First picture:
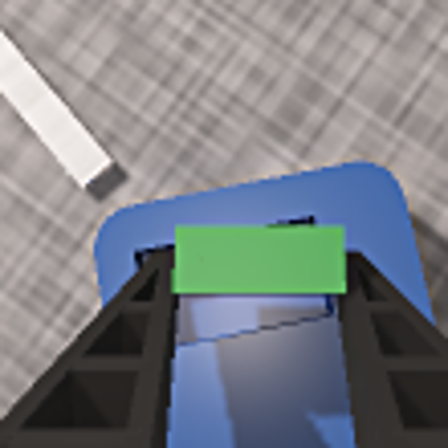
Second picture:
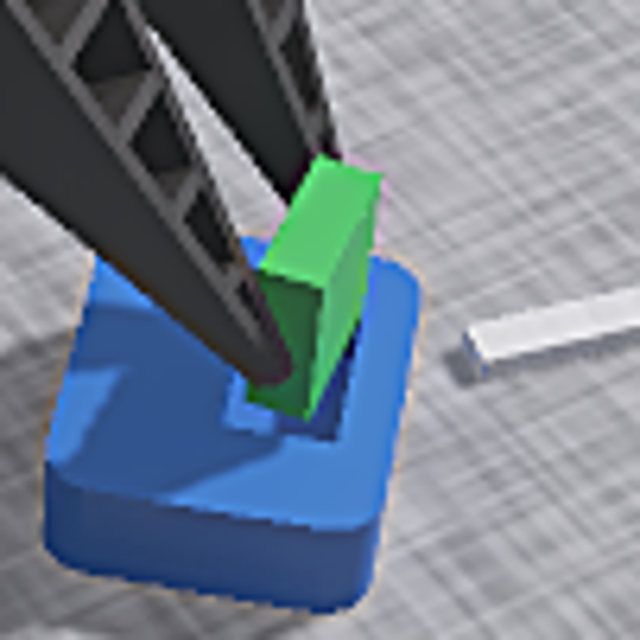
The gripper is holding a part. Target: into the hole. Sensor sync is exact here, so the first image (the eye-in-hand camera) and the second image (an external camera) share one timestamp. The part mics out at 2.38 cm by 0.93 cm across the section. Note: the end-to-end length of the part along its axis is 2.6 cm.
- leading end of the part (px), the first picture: (255, 266)
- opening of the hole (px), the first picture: (233, 283)
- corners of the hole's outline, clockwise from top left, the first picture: (133, 251), (314, 215), (335, 315), (150, 352)
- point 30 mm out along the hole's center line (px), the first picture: (232, 277)
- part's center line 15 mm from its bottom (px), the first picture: (257, 262)
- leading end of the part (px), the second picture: (304, 355)
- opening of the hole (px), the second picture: (292, 354)
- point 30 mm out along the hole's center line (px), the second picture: (311, 198)
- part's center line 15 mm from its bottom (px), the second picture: (313, 278)
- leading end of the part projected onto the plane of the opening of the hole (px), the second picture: (301, 376)
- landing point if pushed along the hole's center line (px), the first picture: (255, 267)
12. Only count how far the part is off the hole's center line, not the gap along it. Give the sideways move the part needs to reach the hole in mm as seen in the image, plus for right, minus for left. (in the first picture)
-3.6 mm
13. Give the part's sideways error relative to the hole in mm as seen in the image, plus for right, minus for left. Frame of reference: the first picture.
+3.6 mm
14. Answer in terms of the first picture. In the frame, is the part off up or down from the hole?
up
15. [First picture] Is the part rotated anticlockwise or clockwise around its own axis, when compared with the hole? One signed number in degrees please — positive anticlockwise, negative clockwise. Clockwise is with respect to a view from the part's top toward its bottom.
-11
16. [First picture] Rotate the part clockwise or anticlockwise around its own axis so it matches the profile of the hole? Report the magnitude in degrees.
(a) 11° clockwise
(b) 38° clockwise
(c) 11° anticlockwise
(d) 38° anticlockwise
c
